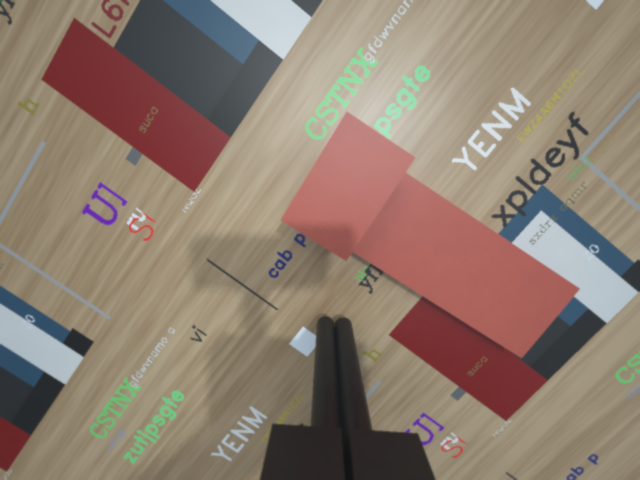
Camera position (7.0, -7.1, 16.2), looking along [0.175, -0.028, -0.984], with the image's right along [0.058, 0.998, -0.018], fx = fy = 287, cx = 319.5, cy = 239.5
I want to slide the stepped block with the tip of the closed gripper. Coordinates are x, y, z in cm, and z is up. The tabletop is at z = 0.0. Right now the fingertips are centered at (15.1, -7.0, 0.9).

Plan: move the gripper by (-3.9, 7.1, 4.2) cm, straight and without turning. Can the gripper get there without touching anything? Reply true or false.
true
